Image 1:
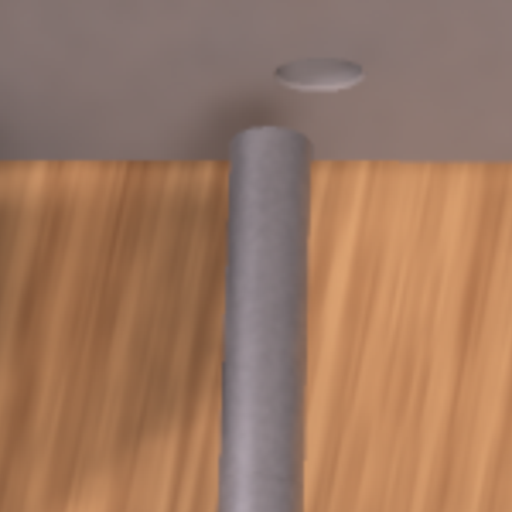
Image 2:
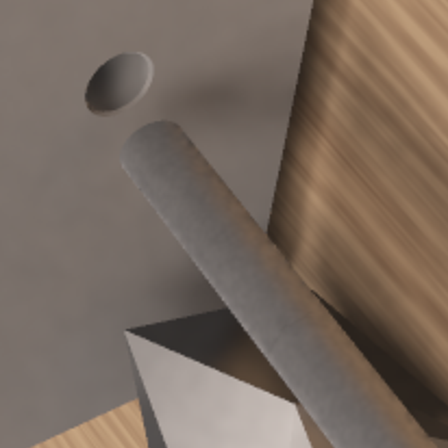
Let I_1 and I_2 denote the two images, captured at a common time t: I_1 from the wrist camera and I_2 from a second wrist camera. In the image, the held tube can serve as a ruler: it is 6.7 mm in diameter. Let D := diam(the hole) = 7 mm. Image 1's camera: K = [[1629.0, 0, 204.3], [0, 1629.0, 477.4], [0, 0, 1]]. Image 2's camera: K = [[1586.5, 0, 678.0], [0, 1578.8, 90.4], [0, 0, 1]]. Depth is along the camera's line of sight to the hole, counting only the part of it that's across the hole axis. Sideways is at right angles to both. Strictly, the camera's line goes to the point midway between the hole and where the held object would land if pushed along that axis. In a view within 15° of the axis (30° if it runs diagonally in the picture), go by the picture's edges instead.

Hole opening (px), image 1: (319, 75)
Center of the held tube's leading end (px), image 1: (271, 145)
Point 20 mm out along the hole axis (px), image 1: (318, 312)
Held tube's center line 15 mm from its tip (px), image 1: (266, 317)
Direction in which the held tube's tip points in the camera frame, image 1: [0.04, -0.97, 0.24]
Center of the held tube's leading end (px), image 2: (152, 147)
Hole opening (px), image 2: (119, 84)
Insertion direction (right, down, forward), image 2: [-0.73, -0.53, 0.42]
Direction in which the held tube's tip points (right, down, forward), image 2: [-0.63, -0.58, 0.51]
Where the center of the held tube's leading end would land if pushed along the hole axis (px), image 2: (117, 115)
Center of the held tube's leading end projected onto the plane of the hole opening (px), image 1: (271, 75)
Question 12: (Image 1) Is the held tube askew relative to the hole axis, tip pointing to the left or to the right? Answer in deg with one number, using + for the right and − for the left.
+1
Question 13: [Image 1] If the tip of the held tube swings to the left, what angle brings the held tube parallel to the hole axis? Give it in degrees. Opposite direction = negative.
+1
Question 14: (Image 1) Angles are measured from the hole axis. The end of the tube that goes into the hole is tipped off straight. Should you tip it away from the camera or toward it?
toward
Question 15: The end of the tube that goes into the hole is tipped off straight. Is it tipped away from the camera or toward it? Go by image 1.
away
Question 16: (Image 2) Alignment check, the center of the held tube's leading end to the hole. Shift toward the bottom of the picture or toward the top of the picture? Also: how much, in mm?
2.4 mm up
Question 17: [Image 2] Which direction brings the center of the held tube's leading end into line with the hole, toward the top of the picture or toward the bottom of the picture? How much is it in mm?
2.4 mm up
